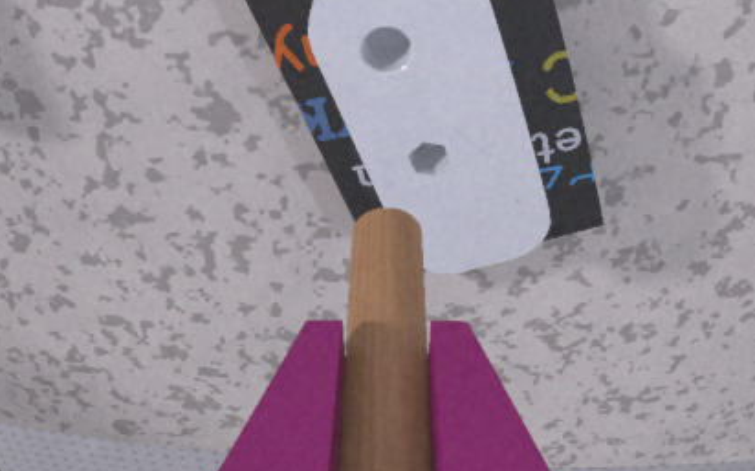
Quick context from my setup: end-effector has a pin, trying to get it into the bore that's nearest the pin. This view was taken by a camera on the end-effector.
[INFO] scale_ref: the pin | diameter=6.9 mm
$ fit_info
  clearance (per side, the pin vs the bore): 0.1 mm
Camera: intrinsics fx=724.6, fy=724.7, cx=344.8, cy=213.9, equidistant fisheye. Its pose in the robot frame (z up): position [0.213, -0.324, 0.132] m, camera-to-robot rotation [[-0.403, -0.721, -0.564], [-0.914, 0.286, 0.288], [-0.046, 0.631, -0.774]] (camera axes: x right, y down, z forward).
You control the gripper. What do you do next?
It's lined up and straight, so guide it straight in.

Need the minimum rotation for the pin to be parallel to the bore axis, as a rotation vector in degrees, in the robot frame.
[0, 0, 0]

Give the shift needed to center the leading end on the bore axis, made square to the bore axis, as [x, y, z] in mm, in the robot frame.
[0.0, 0.0, 0.0]

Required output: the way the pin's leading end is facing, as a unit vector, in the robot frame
[0.00, 0.00, -1.00]

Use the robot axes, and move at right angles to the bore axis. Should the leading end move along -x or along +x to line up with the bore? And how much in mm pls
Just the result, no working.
0 mm

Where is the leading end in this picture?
x=387, y=234

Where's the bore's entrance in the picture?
x=386, y=51

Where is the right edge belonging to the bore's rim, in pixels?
x=411, y=51

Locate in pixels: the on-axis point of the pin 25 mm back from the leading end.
x=385, y=454

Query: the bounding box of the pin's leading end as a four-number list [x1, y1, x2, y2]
[352, 207, 421, 260]

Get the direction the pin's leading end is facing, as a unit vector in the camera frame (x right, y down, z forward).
[0.05, -0.63, 0.77]

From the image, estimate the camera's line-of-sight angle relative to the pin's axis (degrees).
41°

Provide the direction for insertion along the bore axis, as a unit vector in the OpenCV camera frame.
[0.05, -0.63, 0.77]

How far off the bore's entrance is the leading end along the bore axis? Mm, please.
40 mm

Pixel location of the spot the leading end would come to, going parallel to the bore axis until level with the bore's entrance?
x=386, y=51

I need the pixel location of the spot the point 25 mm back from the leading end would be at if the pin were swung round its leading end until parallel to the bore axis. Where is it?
x=385, y=454
